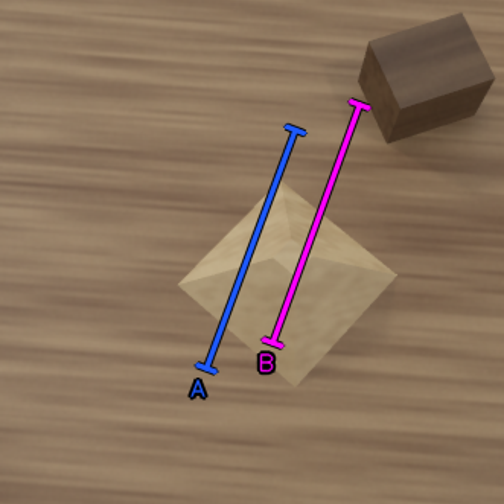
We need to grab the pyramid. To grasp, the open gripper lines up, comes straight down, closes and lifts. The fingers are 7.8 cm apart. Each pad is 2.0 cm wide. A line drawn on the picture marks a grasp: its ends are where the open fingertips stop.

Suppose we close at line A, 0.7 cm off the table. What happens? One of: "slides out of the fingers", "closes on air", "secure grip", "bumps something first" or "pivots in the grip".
slides out of the fingers
